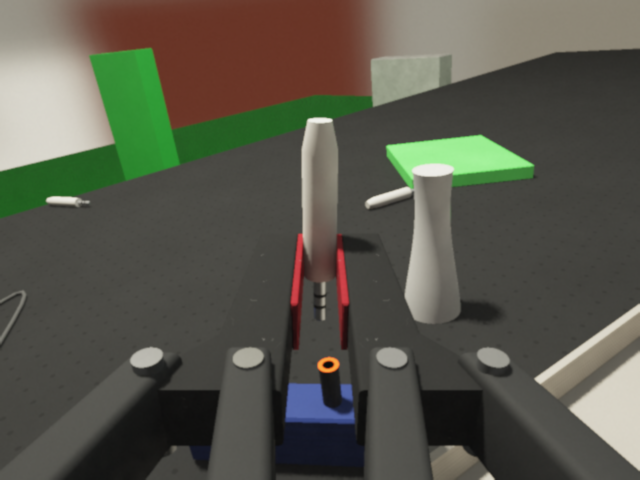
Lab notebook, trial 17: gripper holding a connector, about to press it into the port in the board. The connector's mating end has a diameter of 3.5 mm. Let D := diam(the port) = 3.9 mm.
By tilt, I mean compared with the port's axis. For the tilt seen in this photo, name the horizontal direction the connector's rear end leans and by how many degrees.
Right, 5.8°
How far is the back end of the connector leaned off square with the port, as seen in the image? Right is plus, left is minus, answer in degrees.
5.8°
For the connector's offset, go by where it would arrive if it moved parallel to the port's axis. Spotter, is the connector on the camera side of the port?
Yes
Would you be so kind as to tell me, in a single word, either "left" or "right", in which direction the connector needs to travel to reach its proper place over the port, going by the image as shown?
right
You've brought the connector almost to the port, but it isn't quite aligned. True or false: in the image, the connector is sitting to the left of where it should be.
True
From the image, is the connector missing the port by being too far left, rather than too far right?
Yes
